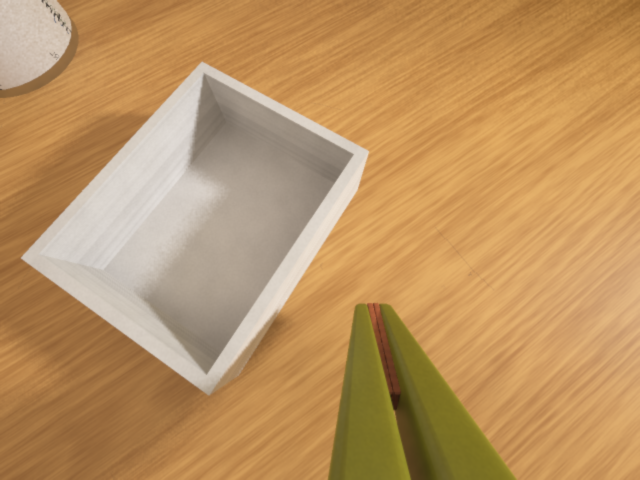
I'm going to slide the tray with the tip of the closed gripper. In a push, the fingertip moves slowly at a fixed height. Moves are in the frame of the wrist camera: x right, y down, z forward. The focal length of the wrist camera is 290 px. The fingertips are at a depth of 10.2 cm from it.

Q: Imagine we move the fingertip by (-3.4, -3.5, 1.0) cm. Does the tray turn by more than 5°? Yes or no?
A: Yes

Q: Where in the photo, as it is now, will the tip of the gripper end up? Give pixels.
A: (280, 212)
